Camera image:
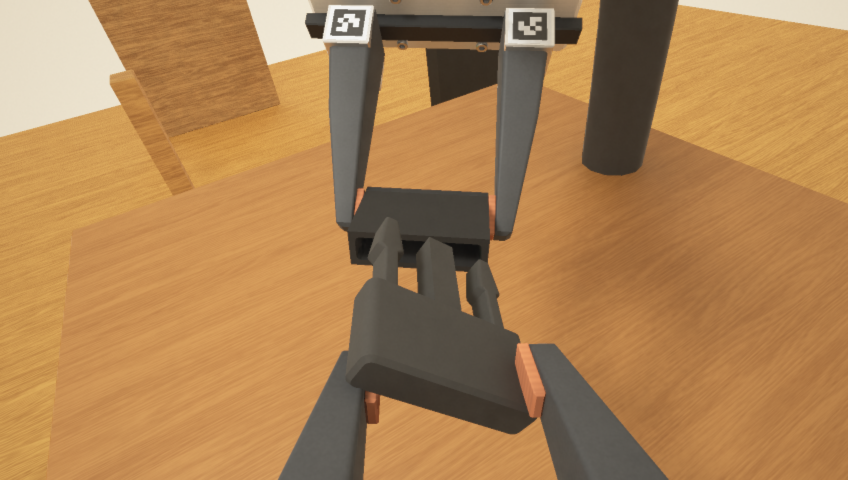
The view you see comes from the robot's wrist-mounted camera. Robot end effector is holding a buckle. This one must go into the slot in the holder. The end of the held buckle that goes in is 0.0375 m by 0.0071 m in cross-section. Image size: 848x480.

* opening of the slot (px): [417, 252]
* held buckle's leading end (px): [433, 249]
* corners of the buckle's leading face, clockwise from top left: [387, 216], [489, 263], [475, 279], [374, 234]
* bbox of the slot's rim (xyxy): [354, 237, 482, 267]
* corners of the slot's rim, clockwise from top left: [354, 237], [482, 244], [480, 267], [356, 259]
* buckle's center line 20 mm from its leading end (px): [438, 300]
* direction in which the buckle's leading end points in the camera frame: [-0.04, -0.61, 0.79]
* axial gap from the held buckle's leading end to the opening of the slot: 7.9 mm
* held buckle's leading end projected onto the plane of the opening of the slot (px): [436, 234]
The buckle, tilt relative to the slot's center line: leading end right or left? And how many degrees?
9° left
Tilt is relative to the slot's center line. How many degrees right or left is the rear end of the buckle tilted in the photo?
9° right.
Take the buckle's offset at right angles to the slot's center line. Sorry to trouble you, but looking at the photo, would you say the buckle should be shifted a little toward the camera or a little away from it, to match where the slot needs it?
away
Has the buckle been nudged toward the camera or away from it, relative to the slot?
Toward it
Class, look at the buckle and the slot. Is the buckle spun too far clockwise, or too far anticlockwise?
clockwise
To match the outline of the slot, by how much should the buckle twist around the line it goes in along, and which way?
Anticlockwise, 31°.
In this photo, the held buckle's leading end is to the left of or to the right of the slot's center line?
right
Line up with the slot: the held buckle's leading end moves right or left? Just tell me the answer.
left
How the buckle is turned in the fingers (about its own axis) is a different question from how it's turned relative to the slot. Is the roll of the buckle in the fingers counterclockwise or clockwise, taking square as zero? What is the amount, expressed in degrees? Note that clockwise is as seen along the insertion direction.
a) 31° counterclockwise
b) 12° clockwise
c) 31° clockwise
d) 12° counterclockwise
c
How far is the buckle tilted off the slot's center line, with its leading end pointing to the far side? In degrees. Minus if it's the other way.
-2
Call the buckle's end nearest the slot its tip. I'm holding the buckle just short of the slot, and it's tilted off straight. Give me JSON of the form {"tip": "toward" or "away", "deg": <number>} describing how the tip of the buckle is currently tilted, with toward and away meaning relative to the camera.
{"tip": "toward", "deg": 2}
